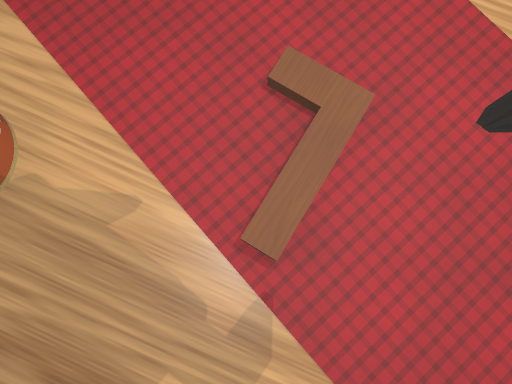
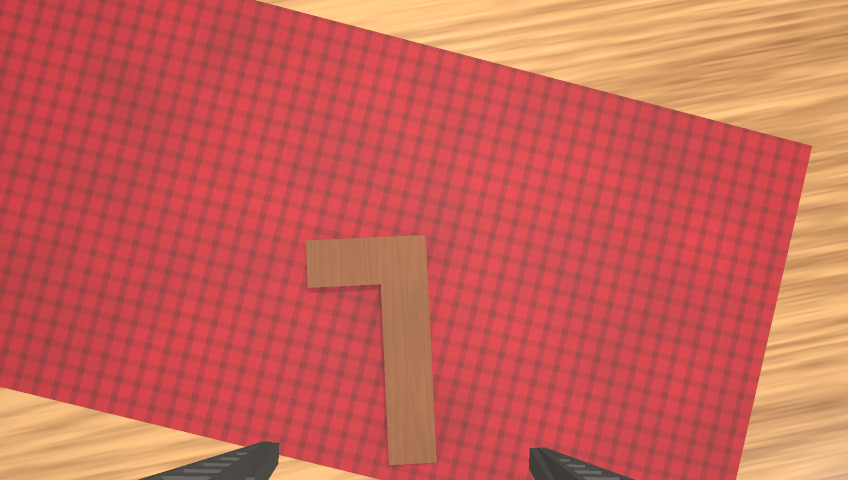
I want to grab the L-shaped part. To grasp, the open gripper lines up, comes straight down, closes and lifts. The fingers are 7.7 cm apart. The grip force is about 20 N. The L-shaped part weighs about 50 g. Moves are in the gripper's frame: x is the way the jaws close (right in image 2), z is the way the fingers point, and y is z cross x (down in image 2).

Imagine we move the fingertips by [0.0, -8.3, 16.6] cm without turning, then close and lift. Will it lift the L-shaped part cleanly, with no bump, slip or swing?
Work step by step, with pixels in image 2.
Open fingertips: [352, 219] and [470, 223]
Their height above the table: 0.5 cm
Way in: clear.
Between the pads: nothing. They close 0.6 cm to the side of it.
Answer: No

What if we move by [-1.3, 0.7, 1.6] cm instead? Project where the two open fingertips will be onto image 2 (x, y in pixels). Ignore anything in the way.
[254, 452] and [480, 457]

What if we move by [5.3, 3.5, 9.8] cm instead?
[434, 446] and [584, 449]
